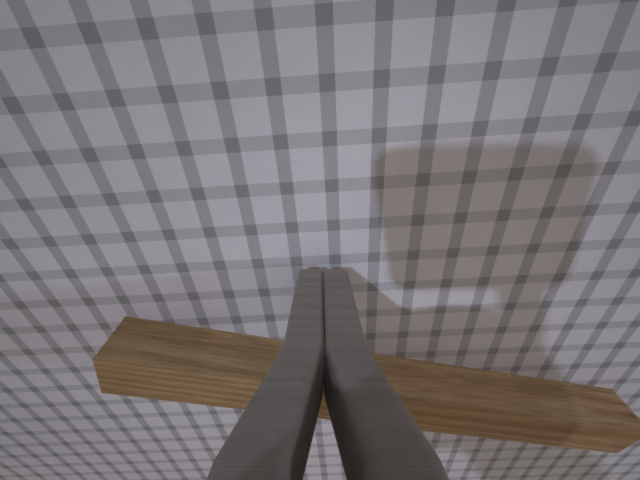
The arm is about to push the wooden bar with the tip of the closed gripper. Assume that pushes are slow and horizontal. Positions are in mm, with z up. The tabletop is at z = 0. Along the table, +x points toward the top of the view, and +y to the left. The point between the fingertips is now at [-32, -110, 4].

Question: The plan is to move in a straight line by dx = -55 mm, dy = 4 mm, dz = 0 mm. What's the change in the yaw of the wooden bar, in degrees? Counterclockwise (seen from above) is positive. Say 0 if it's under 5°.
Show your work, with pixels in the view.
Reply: The push goes from [322, 296] to [312, 392].
In the view, it goes mostly down.
The center of mass is at [392, 390]. Projected to the push's height, it's at [389, 379].
The push's line passes left of the center of mass.
Pushing down, left of the center of mass, turns it counterclockwise.
Answer: 19

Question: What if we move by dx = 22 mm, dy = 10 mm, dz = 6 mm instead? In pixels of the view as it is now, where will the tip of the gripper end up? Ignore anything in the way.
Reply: [287, 251]

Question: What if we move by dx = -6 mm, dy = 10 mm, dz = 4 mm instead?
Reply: [293, 318]
